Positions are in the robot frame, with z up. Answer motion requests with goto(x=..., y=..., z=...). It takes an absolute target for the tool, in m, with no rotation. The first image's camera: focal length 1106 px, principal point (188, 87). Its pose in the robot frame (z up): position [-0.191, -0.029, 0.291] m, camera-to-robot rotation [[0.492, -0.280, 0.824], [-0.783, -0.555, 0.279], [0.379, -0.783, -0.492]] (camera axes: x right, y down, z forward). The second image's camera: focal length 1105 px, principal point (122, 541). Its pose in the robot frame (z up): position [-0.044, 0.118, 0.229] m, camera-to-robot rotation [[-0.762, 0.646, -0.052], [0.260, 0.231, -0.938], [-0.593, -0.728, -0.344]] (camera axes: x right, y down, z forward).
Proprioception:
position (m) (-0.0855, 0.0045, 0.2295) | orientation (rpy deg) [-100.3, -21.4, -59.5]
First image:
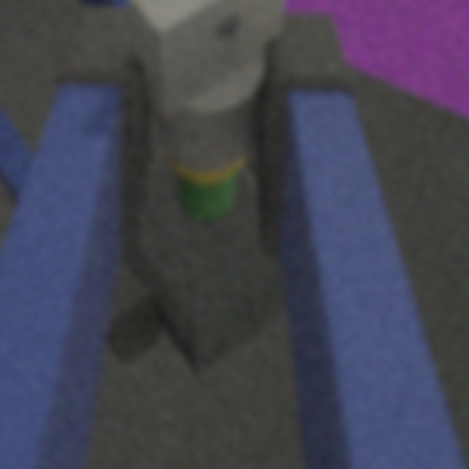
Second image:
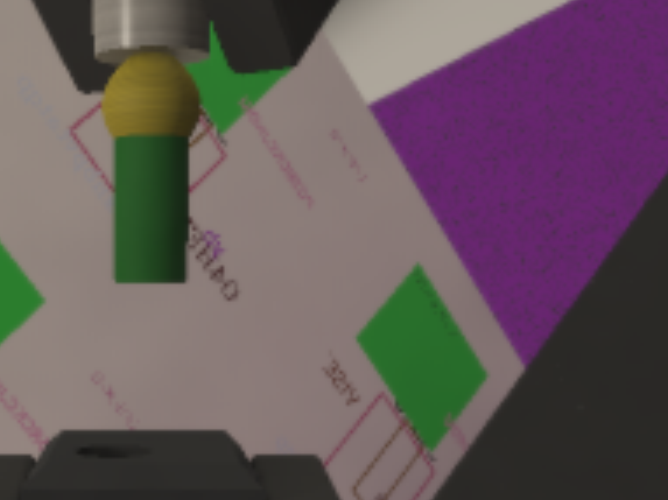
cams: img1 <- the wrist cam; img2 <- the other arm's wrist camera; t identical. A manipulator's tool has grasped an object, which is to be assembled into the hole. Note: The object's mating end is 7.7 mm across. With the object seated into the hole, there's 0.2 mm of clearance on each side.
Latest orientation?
[-100.3, -21.4, -59.5]
